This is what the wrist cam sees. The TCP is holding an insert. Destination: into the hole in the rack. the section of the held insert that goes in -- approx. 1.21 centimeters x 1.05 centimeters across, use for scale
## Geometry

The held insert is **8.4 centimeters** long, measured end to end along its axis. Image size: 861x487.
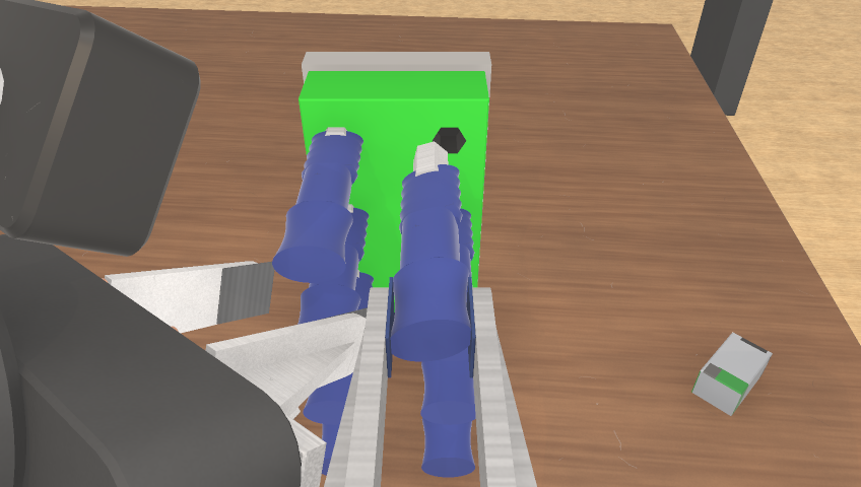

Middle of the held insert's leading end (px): (430, 155)
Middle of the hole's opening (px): (449, 140)
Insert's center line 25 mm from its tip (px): (430, 197)
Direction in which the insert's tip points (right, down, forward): [0.00, -0.63, 0.78]
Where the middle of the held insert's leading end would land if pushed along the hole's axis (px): (430, 126)
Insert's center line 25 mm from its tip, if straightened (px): (430, 197)
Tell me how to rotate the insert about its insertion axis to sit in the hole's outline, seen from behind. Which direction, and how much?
Clockwise, 17 degrees
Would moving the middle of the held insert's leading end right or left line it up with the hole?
Right
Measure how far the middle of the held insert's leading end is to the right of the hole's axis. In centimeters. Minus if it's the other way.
-0.7
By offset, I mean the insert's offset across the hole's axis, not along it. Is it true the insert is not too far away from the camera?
Yes
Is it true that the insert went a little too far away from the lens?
No
